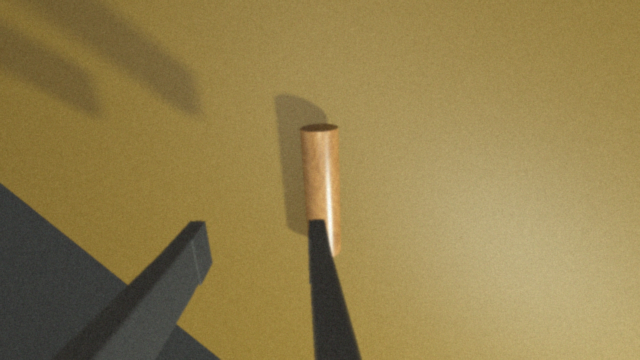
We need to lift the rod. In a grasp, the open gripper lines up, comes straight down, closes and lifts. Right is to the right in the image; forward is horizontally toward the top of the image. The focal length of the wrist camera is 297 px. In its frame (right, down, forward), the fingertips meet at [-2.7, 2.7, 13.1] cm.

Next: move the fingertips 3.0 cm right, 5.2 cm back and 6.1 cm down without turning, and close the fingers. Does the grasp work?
Yes.

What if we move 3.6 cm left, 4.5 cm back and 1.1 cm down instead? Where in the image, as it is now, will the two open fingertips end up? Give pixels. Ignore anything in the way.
[159, 302] and [242, 301]

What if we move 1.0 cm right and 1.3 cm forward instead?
[227, 216] and [331, 215]
